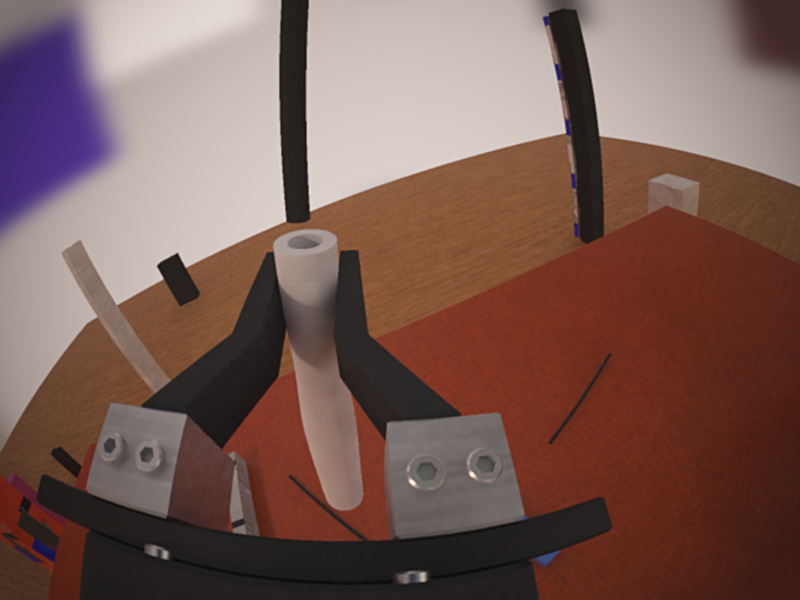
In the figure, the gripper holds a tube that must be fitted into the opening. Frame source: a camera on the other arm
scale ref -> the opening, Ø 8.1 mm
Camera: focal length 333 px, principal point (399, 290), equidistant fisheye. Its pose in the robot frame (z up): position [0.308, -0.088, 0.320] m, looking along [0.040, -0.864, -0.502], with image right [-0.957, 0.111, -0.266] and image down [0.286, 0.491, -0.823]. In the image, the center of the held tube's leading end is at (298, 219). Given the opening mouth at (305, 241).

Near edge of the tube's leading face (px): (298, 223)
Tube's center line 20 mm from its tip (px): (293, 113)
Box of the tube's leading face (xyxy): [286, 215, 310, 223]
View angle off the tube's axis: 71°
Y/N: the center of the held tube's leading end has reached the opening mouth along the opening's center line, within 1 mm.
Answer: No
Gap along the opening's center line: 0.0071 m
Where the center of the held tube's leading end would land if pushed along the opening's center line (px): (301, 252)
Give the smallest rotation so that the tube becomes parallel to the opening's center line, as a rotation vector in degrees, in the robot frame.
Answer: [0, 0, 0]
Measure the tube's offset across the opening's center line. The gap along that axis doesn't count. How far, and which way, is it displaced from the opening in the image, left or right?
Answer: 1.0 mm left
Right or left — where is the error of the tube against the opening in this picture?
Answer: Left
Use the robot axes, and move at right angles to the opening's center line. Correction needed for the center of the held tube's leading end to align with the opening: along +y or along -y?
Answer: -y
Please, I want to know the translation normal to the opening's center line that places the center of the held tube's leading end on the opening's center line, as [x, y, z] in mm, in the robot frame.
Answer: [0.0, -5.8, 0.3]
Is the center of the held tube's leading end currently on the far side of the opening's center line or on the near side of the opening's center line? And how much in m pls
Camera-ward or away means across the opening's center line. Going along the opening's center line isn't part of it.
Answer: 0.0057 m to the near side
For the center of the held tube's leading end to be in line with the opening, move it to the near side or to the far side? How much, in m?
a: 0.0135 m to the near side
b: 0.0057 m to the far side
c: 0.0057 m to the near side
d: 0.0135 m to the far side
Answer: b
